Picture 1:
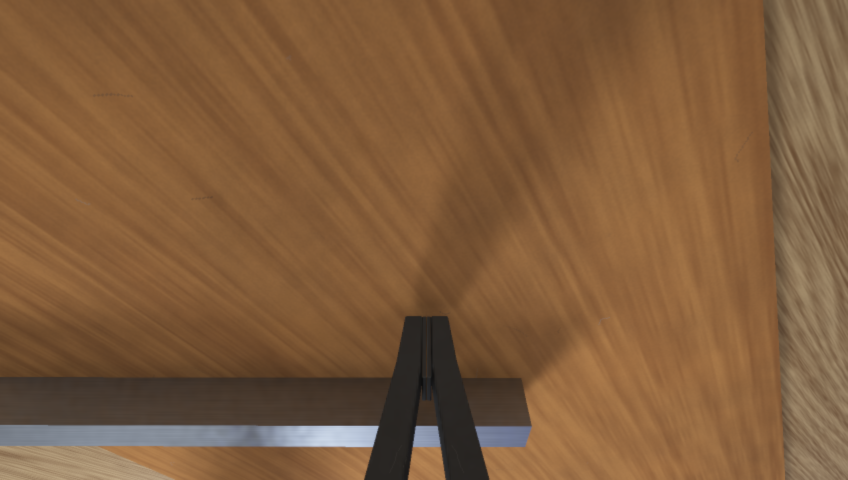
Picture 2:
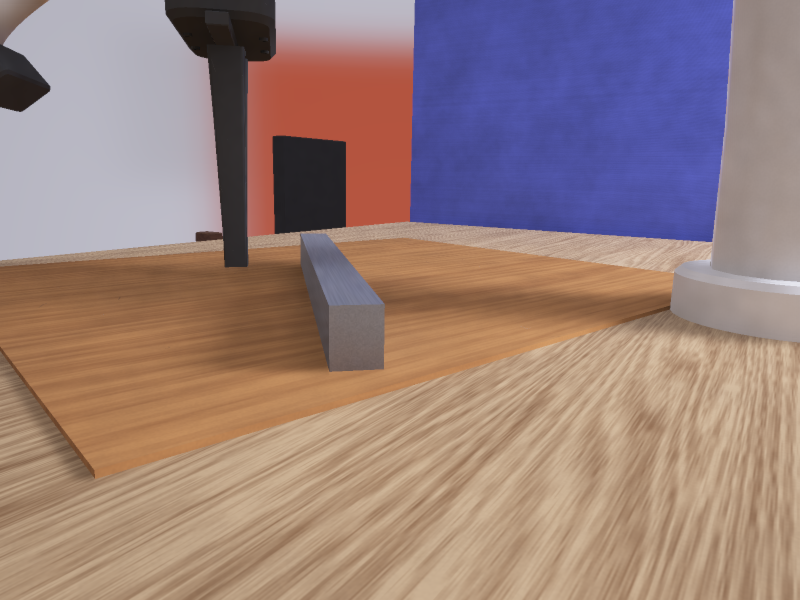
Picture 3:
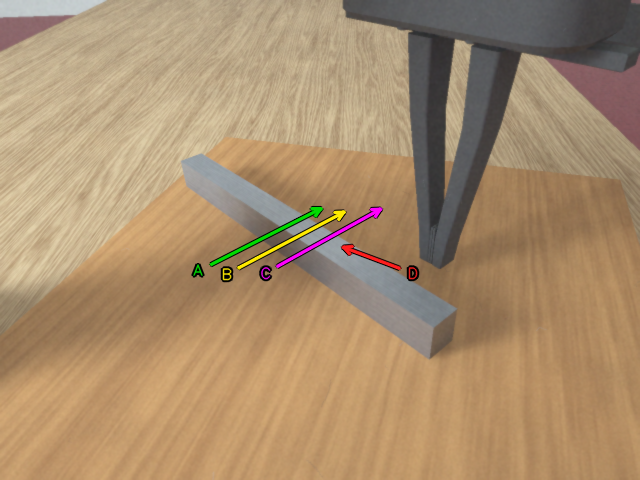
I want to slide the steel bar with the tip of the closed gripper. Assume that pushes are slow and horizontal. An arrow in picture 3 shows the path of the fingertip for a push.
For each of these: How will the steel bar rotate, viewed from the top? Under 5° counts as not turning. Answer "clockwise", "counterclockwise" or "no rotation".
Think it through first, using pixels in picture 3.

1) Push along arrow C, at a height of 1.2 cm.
Center of mass: (288, 232)
Path: (277, 266) to (380, 209)
Looking along the push, its line passes 2.2 cm right of the center of mass.
Pushing on the right turns it counterclockwise.
Answer: counterclockwise
